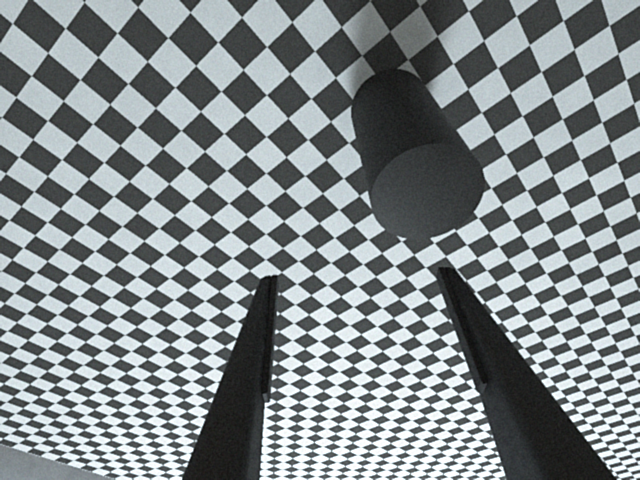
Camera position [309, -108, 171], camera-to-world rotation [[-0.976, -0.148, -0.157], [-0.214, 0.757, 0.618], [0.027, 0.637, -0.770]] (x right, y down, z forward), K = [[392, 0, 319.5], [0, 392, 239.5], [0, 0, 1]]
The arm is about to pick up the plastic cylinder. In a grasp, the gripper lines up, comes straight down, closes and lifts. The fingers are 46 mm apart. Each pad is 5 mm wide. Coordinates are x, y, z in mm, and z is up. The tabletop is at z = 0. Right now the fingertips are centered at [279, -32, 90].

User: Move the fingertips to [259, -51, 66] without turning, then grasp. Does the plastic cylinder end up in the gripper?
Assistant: Yes.

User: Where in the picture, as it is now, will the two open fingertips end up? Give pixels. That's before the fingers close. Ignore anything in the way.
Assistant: [354, 191] and [500, 184]

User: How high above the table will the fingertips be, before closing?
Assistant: 66 mm

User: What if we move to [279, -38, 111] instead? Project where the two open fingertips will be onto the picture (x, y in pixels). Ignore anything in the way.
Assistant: [280, 322] and [472, 313]

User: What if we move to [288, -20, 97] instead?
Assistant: [243, 318] and [400, 310]
